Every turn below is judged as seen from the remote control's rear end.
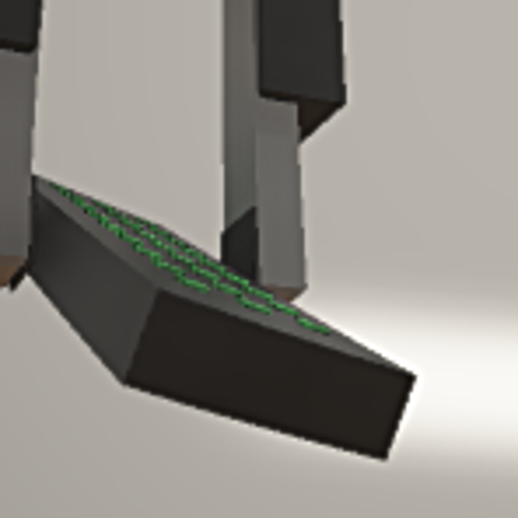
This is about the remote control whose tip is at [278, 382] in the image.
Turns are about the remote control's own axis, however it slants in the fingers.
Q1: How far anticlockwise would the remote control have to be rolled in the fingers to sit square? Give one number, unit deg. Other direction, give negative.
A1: -13
